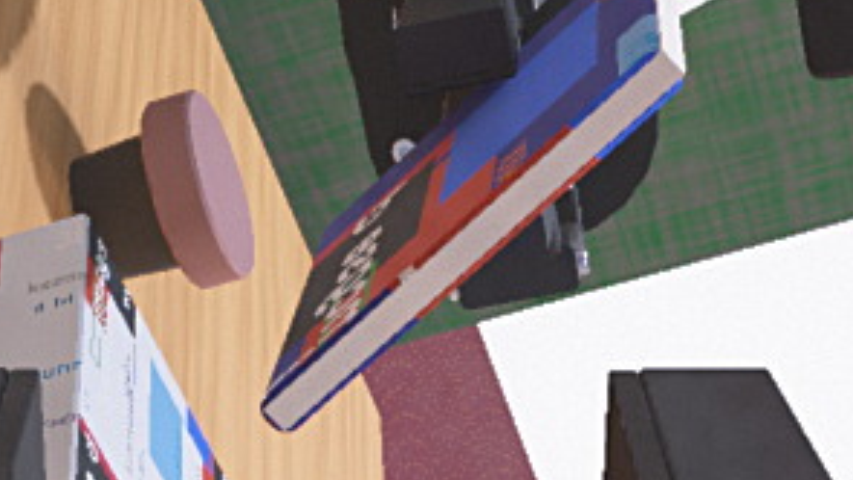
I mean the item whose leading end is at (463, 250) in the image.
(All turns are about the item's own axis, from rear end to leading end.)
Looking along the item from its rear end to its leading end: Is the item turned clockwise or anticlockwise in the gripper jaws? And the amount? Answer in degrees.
Clockwise, 32°
